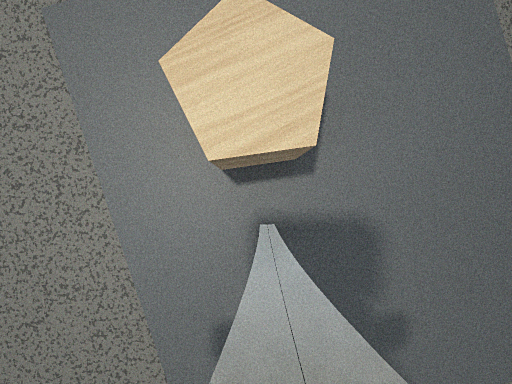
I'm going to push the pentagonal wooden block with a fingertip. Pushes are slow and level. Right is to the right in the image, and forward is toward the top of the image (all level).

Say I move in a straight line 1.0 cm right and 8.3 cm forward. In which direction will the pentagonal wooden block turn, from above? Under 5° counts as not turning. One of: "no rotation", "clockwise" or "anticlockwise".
anticlockwise
